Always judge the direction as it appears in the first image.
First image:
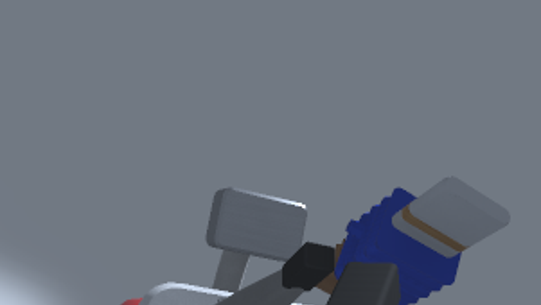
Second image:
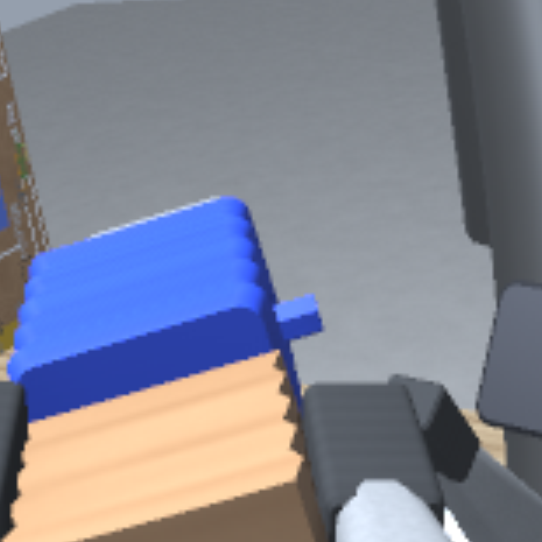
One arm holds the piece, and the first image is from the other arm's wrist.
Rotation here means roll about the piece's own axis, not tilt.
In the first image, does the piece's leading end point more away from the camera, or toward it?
toward
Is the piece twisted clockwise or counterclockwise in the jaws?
clockwise
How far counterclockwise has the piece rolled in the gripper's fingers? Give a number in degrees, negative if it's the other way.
-18
